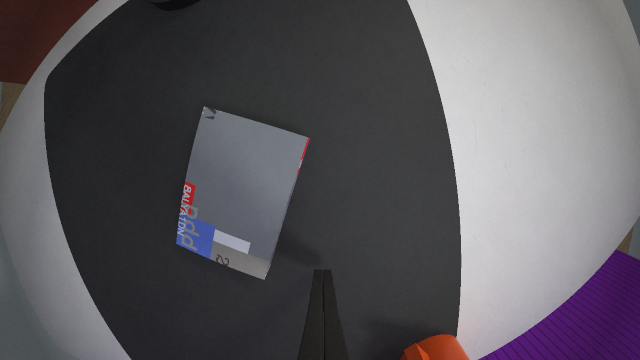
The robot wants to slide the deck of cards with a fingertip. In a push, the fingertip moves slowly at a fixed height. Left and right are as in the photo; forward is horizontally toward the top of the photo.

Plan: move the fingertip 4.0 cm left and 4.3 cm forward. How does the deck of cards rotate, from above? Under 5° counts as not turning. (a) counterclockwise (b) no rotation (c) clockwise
b
